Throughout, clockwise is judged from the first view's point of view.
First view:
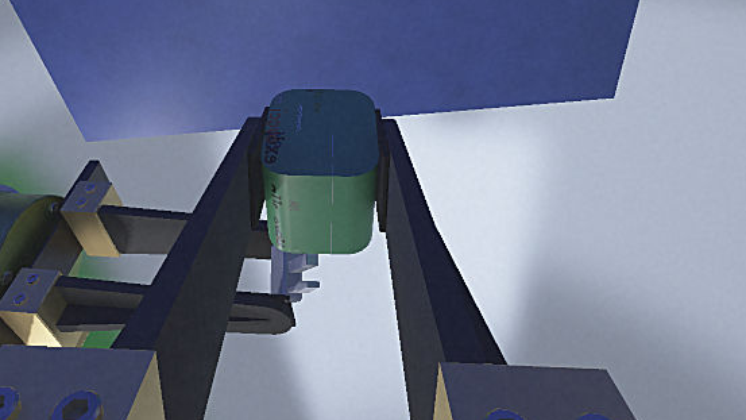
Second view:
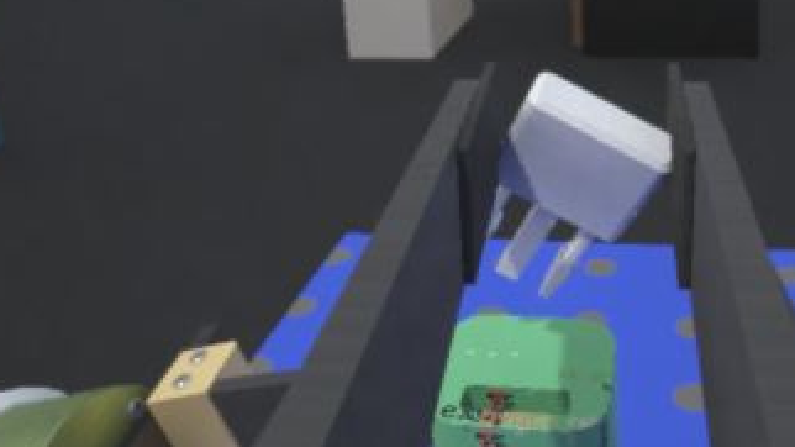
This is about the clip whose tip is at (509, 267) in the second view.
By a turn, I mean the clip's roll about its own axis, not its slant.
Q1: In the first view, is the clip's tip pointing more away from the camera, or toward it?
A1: Toward

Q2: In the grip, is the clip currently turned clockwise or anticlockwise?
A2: Anticlockwise

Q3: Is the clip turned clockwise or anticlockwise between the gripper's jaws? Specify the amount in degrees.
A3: 17° anticlockwise
